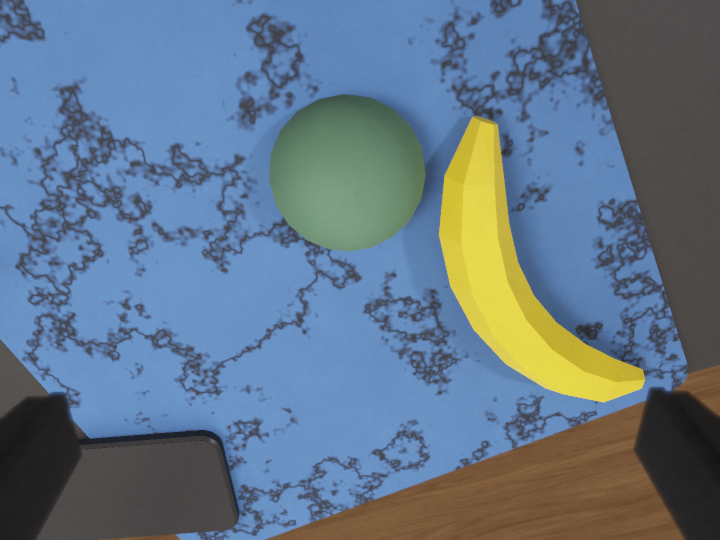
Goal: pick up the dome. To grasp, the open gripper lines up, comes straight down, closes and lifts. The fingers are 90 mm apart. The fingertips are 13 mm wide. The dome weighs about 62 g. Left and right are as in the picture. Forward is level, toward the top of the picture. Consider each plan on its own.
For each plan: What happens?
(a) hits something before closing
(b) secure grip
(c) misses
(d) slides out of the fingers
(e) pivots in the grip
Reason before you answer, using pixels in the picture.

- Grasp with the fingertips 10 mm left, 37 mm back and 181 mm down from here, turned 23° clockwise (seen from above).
Open fingertips: (236, 179) and (423, 252)
Their height above the table: 23 mm
Way in: clear.
The fingers overlap it by 13 mm from their tips.
They meet a corner or a slope.
That's too steep for friction to hold.
Answer: d

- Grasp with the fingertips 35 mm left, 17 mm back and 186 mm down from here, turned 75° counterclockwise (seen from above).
Open fingertips: (256, 260) and (297, 68)
Their height above the table: 19 mm
Way in: clear.
The fingers overlap it by 7 mm from their tips.
They meet a corner or a slope.
That's too steep for friction to hold.
Answer: d
